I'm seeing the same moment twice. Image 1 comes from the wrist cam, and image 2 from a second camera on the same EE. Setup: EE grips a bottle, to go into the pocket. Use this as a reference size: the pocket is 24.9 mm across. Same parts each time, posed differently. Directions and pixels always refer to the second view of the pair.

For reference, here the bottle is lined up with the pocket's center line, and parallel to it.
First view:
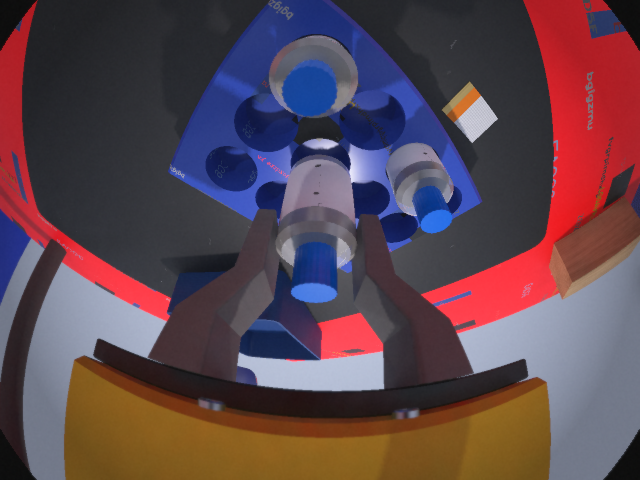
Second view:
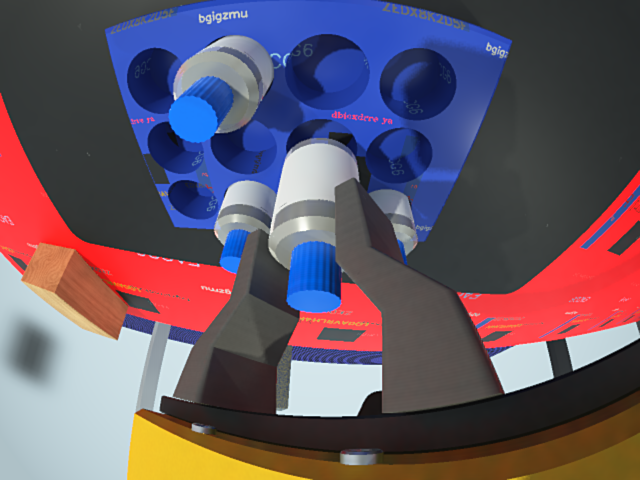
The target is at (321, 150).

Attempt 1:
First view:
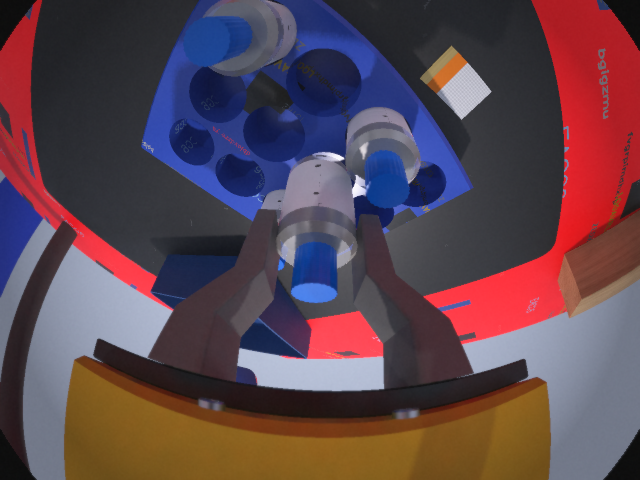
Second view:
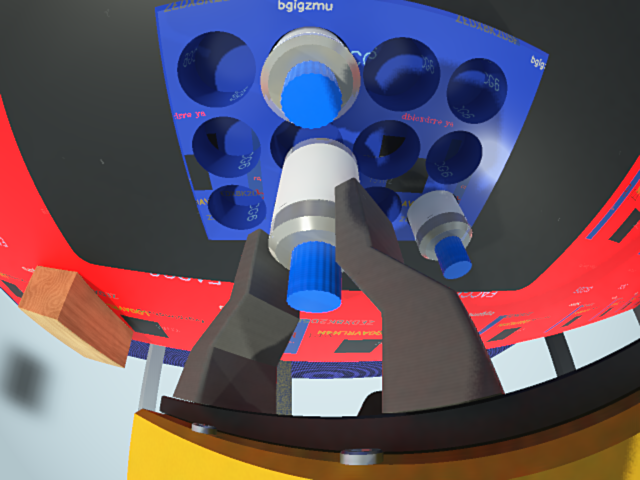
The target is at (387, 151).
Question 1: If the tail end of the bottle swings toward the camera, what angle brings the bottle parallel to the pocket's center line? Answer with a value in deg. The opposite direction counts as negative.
2
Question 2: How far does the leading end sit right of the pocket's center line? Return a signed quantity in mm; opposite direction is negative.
-22.8
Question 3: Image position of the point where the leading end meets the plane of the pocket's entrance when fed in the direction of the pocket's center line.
(319, 154)
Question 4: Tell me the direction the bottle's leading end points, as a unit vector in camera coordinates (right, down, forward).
[0.03, -0.78, 0.62]

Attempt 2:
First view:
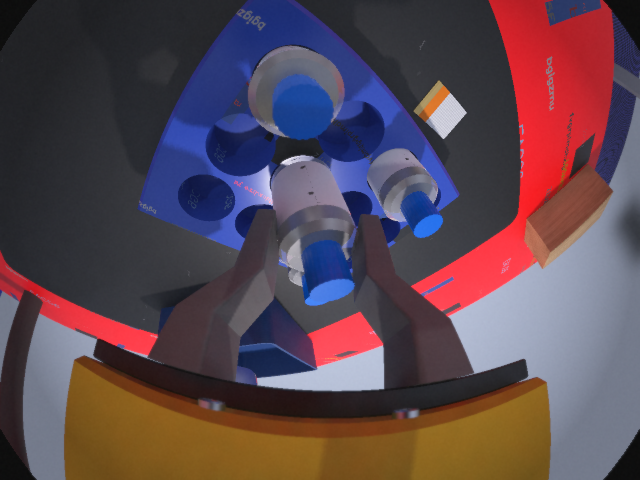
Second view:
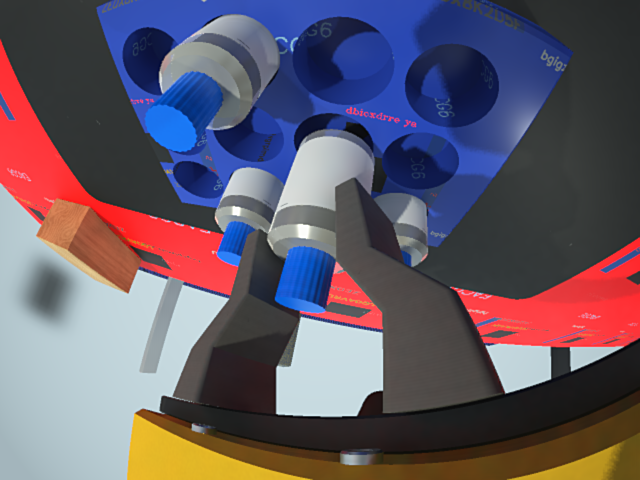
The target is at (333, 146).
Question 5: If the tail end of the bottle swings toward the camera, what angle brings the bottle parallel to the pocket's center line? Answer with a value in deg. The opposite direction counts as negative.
2
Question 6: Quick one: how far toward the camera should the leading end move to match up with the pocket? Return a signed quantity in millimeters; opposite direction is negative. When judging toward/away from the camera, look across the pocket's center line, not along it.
1.7
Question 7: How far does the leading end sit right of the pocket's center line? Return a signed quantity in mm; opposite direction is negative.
1.8
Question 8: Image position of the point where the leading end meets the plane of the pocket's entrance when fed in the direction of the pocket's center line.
(338, 151)
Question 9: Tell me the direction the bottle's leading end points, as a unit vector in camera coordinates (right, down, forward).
[0.21, -0.86, 0.46]

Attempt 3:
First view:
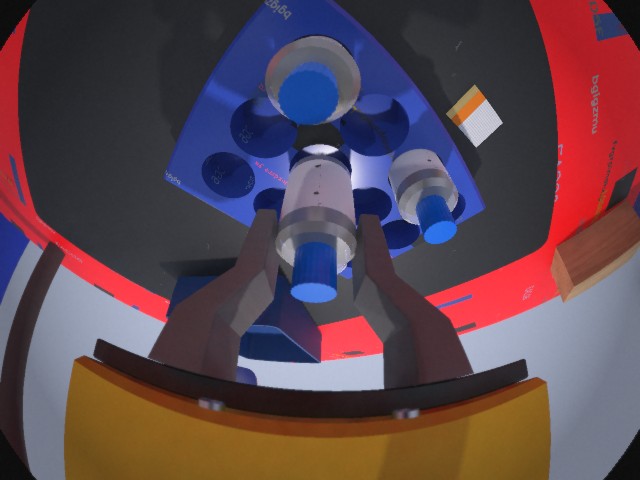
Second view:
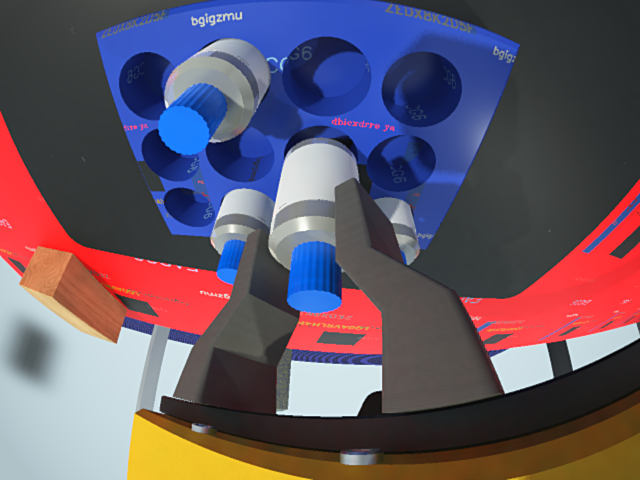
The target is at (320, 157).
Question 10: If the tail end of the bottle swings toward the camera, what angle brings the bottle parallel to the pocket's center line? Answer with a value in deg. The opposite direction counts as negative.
0
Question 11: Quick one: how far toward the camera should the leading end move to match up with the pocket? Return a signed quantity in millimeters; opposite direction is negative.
0.0
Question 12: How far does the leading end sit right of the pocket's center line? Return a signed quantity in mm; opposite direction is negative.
0.0
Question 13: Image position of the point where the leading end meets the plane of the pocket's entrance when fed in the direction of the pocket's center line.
(320, 157)
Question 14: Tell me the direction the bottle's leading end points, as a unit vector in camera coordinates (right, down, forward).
[0.03, -0.78, 0.62]

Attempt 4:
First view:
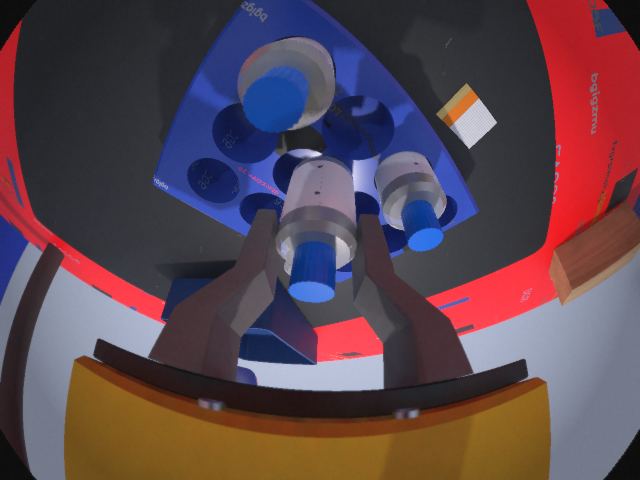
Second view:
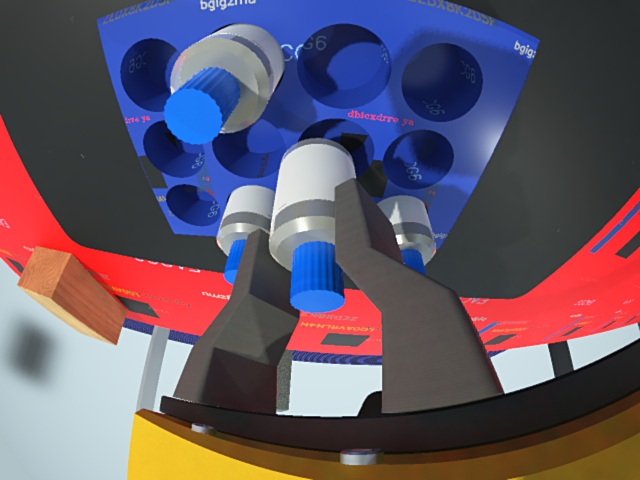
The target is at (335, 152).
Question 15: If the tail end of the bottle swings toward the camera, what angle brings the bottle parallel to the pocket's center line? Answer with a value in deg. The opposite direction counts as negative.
0
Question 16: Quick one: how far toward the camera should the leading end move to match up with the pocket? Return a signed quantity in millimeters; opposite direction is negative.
4.4
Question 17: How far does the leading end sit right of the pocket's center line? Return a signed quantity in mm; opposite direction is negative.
-5.7
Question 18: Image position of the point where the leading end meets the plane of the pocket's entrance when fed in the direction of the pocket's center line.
(317, 163)
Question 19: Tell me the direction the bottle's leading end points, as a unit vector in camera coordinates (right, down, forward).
[-0.01, -0.78, 0.62]

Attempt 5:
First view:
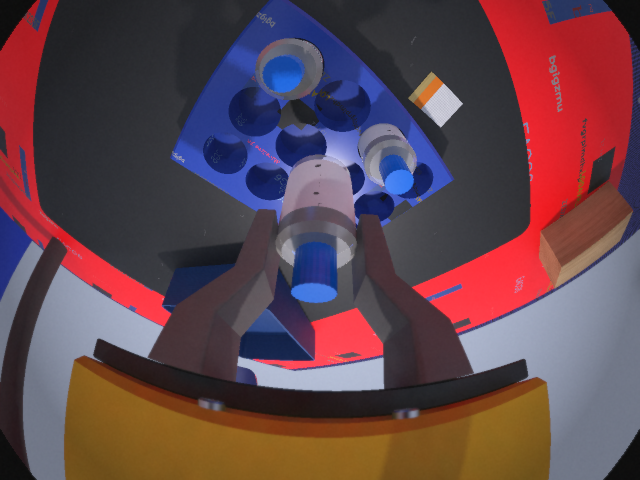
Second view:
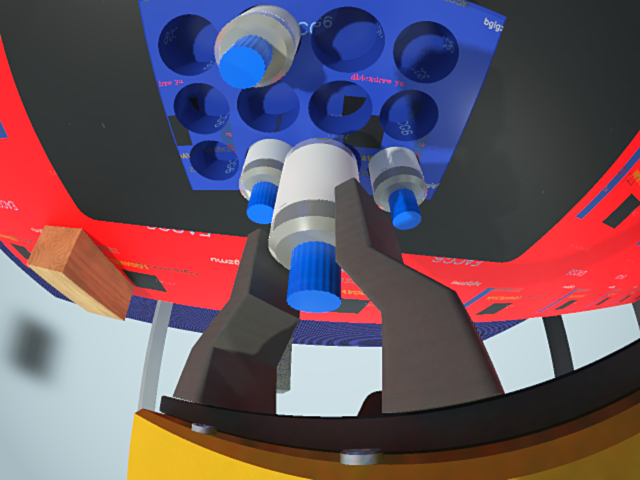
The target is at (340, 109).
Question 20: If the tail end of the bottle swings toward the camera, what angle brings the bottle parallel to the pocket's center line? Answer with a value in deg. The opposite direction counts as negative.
-3
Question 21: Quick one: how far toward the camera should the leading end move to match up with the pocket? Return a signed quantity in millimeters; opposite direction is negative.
5.4
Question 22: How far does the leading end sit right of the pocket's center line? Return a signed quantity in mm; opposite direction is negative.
-7.7
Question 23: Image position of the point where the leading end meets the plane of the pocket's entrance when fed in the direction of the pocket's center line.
(321, 121)
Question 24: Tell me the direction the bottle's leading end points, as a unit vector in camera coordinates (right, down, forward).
[0.03, -0.78, 0.62]
